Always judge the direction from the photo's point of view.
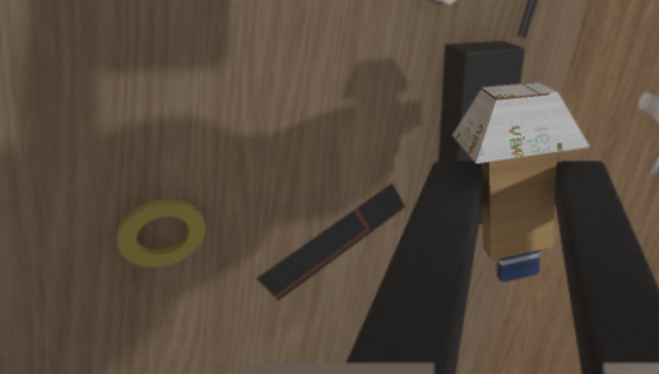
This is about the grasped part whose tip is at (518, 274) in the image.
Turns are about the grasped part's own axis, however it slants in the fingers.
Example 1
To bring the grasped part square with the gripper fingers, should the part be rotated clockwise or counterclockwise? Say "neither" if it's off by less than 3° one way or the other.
clockwise
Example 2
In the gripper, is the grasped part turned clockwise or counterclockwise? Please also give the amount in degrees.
22° counterclockwise
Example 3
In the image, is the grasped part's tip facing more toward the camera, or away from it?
away
